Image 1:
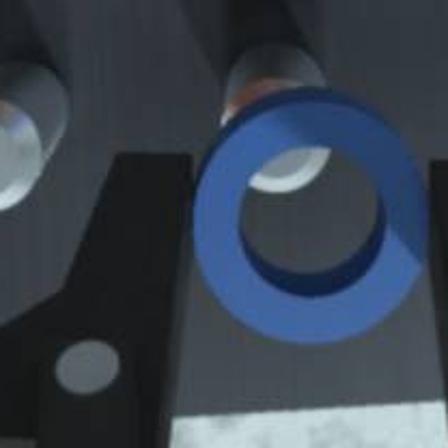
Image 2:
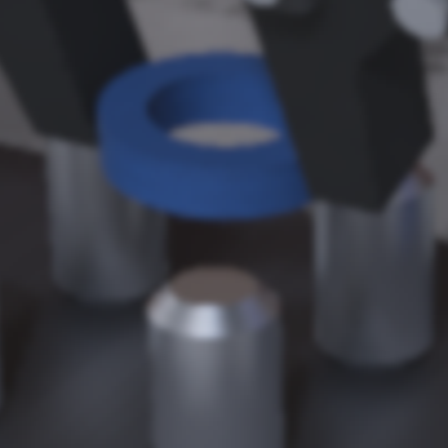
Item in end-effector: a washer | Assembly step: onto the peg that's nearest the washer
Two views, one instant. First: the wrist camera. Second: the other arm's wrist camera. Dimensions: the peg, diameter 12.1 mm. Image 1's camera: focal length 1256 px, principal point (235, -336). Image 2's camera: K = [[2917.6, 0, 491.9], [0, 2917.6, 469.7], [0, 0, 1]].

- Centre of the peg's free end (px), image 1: (276, 140)
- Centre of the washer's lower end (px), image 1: (307, 200)
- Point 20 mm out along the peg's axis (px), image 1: (276, 205)
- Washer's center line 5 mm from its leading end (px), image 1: (312, 222)
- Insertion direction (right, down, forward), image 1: [0.03, 0.08, 1.00]
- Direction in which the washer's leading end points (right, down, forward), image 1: [-0.04, 0.03, 1.00]
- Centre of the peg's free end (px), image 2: (213, 287)
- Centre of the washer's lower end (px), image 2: (225, 159)
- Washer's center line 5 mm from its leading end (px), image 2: (225, 108)
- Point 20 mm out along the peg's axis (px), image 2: (205, 82)
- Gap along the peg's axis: 13.9 mm
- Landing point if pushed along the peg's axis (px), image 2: (230, 301)
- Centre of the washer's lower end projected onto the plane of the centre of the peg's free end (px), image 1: (303, 155)
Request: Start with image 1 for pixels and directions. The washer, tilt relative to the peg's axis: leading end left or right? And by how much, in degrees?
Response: 4° left
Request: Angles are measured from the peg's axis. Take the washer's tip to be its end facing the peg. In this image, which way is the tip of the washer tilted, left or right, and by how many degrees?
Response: Left, 4 degrees
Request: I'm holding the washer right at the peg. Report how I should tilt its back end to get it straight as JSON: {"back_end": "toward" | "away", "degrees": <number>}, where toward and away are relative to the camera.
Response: {"back_end": "toward", "degrees": 3}
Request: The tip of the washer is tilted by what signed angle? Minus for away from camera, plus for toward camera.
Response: +3°
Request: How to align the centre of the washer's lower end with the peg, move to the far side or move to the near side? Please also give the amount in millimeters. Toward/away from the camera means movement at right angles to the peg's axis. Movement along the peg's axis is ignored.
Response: 1.7 mm to the near side
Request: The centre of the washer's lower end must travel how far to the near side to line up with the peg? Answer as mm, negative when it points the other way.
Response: +1.7
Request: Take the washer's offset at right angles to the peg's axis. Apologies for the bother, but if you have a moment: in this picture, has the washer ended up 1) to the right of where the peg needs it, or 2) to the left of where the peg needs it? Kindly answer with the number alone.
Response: 1
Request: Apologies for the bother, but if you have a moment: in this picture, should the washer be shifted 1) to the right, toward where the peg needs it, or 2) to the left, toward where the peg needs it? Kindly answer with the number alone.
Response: 2
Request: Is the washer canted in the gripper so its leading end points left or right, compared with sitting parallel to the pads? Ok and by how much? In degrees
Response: 6° left
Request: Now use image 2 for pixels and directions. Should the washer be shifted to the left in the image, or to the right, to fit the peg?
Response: It should be shifted to the left.
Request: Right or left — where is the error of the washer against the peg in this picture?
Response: Right
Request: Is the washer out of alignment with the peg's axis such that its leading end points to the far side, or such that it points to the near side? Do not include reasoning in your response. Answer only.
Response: Far side
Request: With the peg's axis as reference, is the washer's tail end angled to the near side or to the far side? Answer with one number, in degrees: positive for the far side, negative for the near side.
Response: -4
